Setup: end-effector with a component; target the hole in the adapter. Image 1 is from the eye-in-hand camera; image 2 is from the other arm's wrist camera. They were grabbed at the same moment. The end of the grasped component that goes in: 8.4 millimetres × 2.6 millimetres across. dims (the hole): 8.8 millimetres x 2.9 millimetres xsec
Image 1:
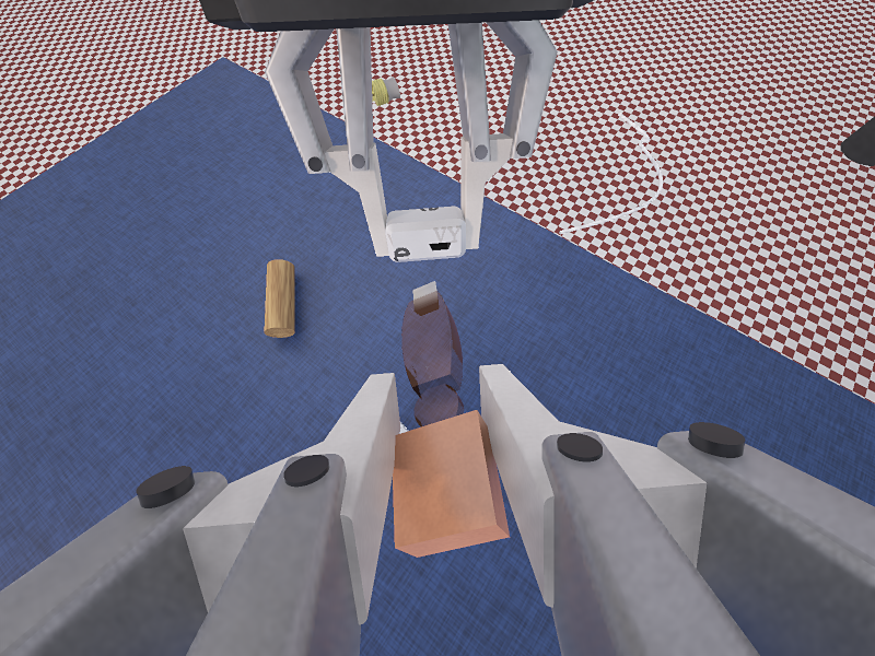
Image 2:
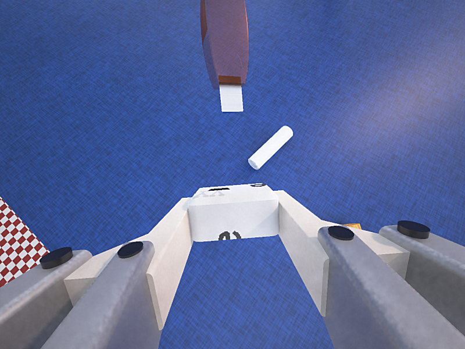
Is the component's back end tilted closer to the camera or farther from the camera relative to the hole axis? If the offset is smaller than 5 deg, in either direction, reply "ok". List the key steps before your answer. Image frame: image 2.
If it were straight, the component would be seen about 101° from end-on
It's seen about 101° from end-on
Its back end leans 101 - 101 = 0°
Final answer: ok
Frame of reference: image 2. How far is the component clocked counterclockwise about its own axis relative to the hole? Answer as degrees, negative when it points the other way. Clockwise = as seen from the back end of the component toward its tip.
+20
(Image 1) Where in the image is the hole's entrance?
x=440, y=246
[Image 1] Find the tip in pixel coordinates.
x=425, y=288
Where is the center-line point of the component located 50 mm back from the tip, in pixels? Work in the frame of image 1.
x=439, y=415
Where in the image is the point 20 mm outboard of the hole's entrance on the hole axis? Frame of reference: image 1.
x=444, y=271
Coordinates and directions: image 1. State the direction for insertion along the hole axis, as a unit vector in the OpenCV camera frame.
[-0.07, -0.66, 0.75]
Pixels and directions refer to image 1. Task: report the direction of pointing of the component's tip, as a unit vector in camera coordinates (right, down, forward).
[-0.09, -0.66, 0.74]
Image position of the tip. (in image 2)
x=231, y=112
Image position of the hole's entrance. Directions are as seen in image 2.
x=218, y=189
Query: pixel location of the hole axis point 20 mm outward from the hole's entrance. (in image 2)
x=214, y=138
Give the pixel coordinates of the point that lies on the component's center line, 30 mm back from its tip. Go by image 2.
x=223, y=20
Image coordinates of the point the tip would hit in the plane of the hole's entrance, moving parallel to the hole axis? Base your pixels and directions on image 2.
x=236, y=187
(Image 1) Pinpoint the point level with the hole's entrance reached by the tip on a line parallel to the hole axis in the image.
x=422, y=248
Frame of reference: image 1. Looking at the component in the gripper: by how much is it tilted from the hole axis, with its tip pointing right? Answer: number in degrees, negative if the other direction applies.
-1
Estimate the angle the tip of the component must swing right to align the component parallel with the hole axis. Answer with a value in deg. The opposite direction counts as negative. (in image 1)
+1
